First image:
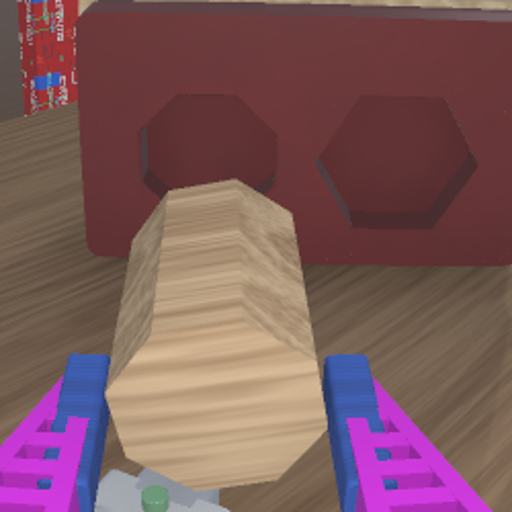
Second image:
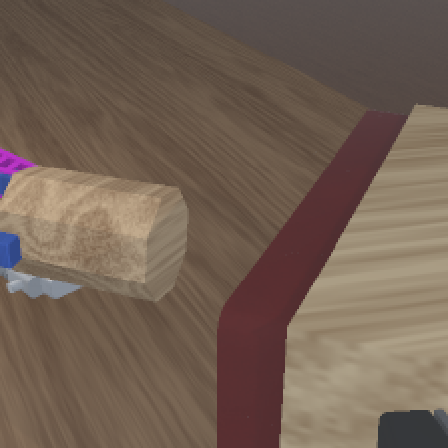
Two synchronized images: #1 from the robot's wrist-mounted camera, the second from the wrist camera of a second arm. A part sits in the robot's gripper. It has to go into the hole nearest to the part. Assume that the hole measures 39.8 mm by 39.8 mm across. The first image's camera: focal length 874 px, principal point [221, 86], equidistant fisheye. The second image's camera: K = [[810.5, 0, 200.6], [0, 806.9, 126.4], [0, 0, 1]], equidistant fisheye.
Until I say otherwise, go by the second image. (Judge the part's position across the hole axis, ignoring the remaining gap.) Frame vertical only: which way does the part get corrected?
Toward the top

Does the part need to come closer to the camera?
No.

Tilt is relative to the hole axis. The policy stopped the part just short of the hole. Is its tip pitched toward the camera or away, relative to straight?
Its tip is pitched away from the camera.

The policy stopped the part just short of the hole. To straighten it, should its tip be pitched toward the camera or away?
Its tip should be pitched toward the camera.

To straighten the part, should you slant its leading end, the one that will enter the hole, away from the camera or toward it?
toward

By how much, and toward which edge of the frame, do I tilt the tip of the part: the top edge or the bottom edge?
2.0° toward the bottom edge
